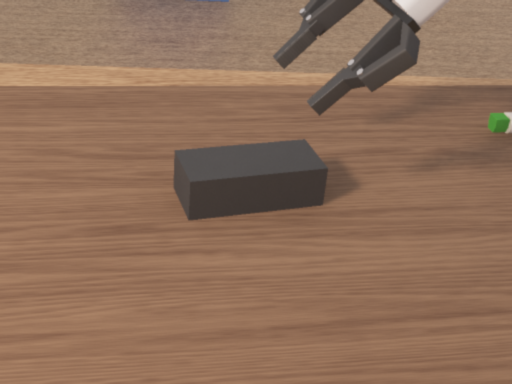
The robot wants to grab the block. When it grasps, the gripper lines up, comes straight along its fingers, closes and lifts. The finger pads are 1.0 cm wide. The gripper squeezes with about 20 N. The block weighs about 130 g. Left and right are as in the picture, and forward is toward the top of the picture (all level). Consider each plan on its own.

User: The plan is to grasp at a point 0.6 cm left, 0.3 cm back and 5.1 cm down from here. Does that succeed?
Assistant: No.

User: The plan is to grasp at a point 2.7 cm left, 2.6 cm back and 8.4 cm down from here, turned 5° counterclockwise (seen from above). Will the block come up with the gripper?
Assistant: No.

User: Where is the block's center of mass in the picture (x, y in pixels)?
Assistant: (249, 178)

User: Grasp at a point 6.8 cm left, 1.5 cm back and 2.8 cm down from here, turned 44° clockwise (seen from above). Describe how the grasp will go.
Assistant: The fingers miss it, and close on air.

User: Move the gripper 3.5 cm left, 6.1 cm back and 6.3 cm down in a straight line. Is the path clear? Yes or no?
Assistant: No

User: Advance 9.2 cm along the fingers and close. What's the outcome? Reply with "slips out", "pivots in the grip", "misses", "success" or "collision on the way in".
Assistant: success

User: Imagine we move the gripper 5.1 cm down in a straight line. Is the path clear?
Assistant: Yes

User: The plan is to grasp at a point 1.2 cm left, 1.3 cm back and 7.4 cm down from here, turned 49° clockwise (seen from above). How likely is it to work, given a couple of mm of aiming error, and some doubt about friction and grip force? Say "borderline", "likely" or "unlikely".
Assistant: unlikely

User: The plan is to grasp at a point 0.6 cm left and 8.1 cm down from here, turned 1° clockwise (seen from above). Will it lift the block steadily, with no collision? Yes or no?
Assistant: Yes

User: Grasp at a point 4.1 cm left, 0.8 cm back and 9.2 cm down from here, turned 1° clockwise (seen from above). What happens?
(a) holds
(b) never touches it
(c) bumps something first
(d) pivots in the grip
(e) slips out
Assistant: c
